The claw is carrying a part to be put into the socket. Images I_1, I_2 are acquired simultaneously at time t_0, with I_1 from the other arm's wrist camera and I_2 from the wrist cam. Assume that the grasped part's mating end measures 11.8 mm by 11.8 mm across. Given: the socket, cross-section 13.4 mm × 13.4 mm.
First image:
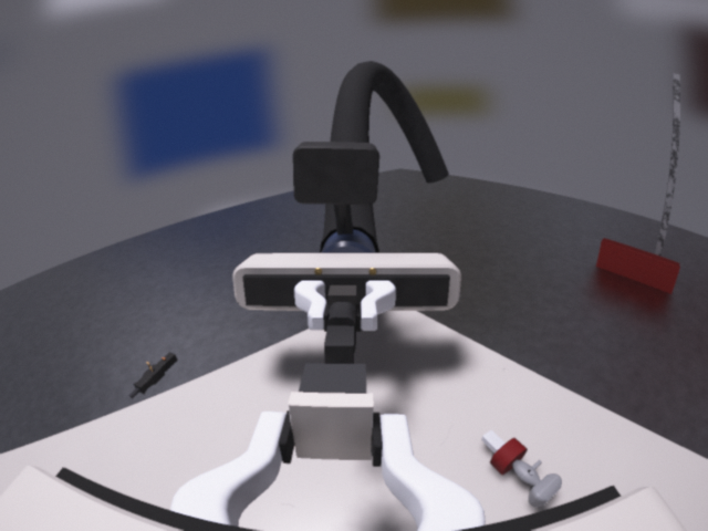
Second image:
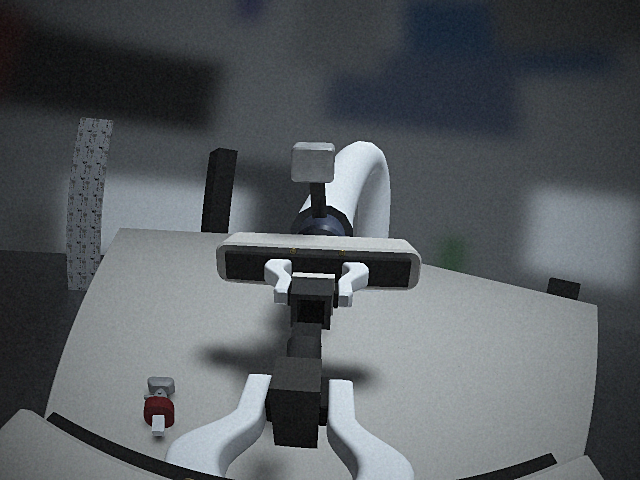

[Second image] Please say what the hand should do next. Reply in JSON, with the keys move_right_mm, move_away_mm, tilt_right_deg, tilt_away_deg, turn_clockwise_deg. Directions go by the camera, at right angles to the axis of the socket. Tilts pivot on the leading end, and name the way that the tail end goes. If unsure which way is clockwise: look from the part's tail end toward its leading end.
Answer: {"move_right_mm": 0.0, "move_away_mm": 0.0, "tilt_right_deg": 0, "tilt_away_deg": 0, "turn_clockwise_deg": 0}
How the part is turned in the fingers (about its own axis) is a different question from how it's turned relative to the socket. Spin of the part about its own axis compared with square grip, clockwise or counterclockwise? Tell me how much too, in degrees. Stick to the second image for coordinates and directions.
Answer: 0°
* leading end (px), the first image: (339, 357)
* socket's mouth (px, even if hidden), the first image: (336, 386)
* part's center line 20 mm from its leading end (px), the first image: (341, 334)
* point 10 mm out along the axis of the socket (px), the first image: (337, 371)
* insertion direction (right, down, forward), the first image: [-0.01, 0.27, -0.96]
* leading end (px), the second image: (307, 333)
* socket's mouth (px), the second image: (310, 312)
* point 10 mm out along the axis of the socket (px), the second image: (309, 322)
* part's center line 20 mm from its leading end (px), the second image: (303, 362)
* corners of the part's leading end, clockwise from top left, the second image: (294, 322), (321, 323), (320, 345), (294, 343)
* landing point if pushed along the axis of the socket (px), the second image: (310, 312)
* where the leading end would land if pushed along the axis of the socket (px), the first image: (336, 386)
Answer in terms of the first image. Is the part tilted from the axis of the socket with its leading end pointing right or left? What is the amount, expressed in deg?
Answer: 0°
